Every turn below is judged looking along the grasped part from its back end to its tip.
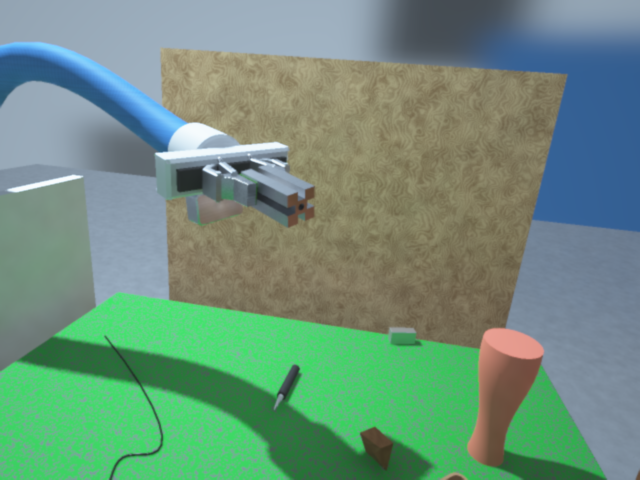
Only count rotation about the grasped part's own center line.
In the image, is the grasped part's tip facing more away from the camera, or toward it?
toward

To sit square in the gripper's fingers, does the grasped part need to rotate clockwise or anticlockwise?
anticlockwise

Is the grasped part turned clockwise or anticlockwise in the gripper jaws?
clockwise
